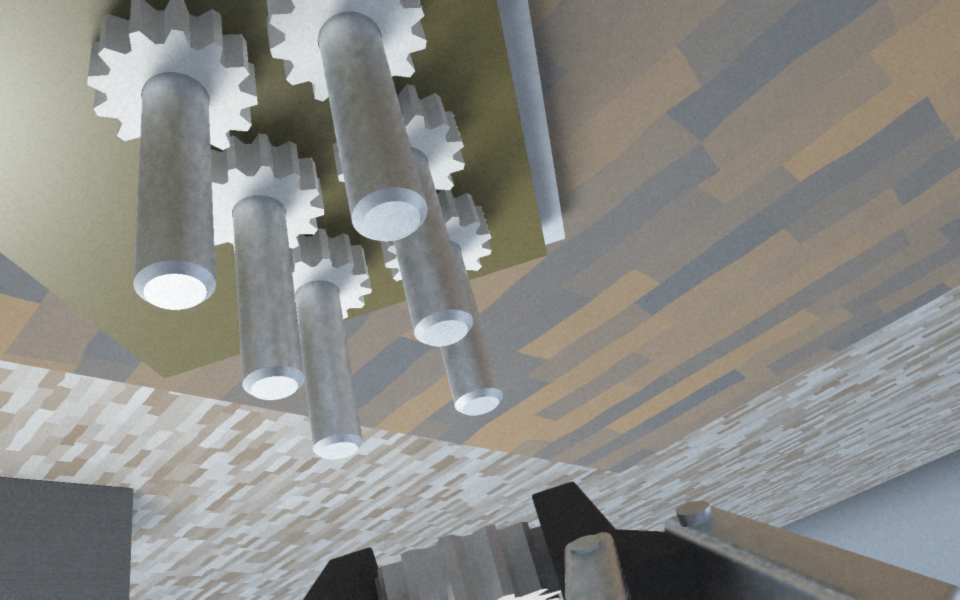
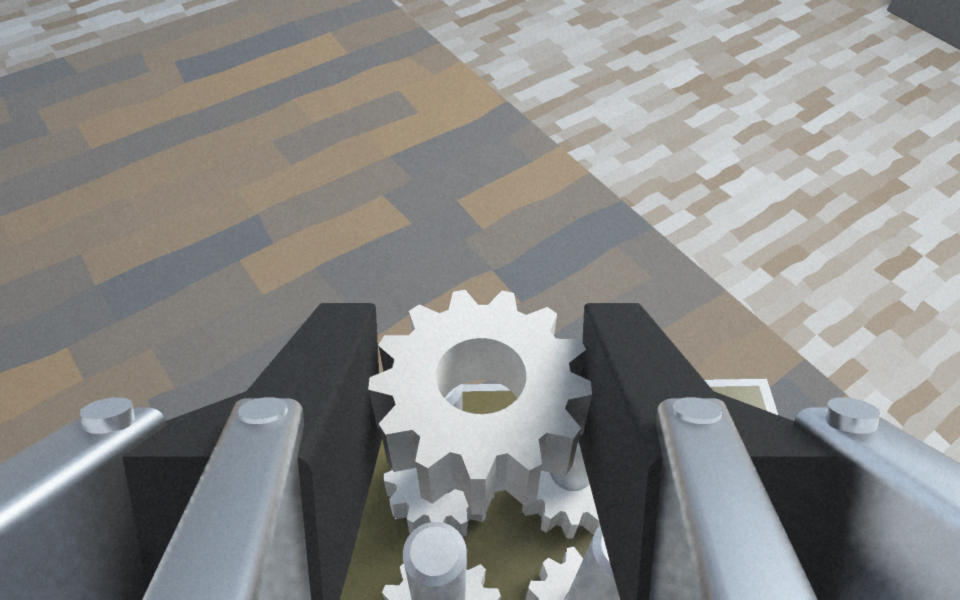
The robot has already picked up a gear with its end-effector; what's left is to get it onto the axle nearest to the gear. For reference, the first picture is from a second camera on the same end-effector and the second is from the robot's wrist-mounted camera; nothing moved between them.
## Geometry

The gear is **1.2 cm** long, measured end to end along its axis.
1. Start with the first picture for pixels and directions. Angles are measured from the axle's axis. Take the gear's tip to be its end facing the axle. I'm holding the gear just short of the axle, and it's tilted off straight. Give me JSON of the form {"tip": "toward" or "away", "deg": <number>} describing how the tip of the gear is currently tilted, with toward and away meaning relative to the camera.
{"tip": "toward", "deg": 2}
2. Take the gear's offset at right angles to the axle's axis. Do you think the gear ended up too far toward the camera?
No
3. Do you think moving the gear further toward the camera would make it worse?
No
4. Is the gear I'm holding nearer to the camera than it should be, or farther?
It's farther than it should be.
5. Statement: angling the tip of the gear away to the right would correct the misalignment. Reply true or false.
true
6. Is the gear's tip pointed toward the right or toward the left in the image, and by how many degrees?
Toward the left, 2°
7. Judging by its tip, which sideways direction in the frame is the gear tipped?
Left
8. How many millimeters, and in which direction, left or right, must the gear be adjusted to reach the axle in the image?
7.4 mm, right
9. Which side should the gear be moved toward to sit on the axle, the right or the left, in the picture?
right
